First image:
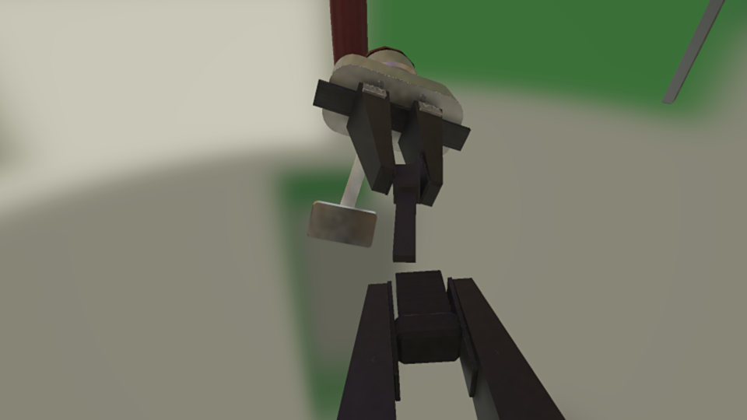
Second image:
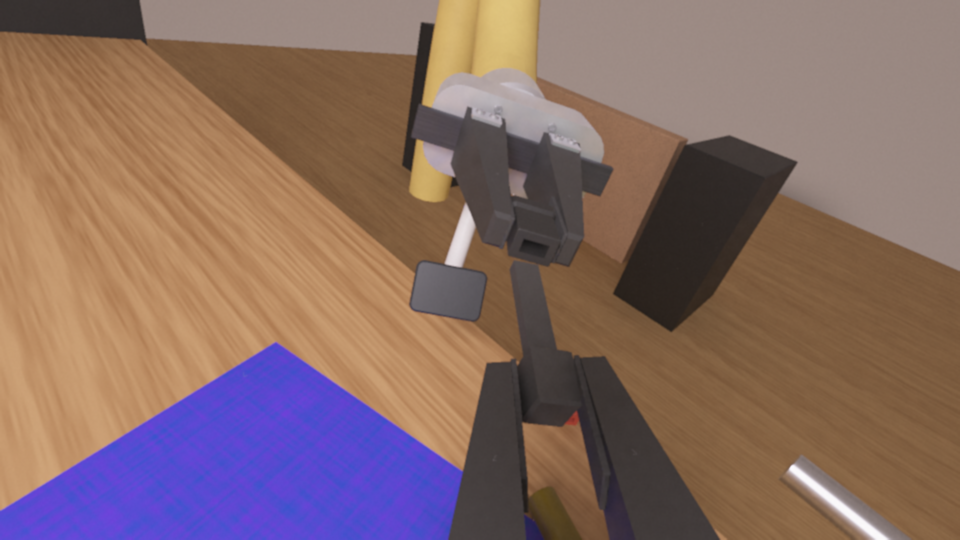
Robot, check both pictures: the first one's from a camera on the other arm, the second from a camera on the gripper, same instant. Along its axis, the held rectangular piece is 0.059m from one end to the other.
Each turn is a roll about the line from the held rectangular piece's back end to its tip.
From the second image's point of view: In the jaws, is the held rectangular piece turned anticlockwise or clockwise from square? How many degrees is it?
Clockwise, 22°
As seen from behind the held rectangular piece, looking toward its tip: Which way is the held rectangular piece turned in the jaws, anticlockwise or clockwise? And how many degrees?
Clockwise, 22°
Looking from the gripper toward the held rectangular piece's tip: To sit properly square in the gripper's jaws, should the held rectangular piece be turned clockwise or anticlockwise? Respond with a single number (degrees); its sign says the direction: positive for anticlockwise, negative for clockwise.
22
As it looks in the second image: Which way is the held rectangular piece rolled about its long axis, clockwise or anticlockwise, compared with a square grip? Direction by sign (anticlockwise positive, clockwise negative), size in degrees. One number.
-22
